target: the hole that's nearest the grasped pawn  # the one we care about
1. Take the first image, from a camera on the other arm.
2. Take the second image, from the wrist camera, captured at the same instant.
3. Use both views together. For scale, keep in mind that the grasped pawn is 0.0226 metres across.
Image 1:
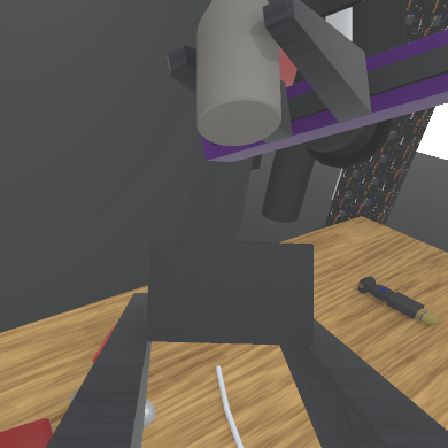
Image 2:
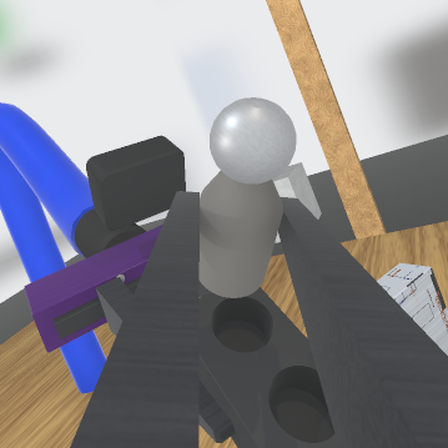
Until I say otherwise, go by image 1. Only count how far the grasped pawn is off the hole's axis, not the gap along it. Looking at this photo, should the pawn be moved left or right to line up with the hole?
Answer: It should be moved left.
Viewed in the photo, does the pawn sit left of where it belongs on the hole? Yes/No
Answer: No
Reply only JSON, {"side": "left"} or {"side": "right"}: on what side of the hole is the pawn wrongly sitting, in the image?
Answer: {"side": "right"}
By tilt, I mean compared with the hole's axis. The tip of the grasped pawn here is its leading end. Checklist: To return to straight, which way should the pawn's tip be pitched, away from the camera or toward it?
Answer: The tip should be pitched 5° away from the camera.
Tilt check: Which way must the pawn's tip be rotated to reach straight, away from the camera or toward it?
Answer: The tip must be rotated 5° away from the camera.
